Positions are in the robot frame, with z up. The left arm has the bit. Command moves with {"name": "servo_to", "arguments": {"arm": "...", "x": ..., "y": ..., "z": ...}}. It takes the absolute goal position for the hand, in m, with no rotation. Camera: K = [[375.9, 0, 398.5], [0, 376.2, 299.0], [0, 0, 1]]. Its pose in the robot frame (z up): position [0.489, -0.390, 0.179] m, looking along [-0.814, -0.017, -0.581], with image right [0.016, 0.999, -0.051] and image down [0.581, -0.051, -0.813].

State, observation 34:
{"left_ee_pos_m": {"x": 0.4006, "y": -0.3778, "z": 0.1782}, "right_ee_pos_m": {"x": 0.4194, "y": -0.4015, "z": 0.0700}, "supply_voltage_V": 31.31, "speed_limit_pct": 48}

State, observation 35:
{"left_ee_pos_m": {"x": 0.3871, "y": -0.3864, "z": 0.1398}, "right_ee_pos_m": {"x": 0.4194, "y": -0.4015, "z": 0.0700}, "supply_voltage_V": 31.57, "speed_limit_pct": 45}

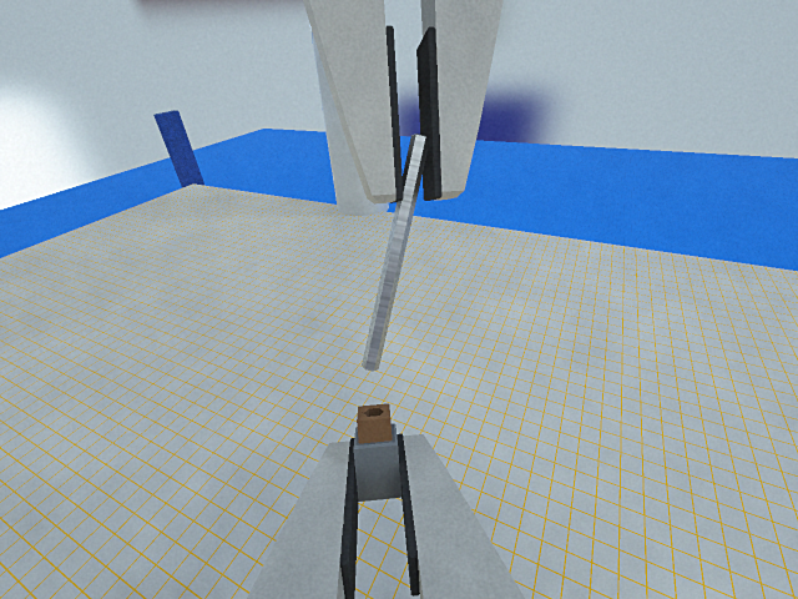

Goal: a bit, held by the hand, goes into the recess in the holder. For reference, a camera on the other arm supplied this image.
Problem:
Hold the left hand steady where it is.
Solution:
{"name": "servo_to", "arguments": {"arm": "left", "x": 0.3871, "y": -0.3864, "z": 0.1398}}
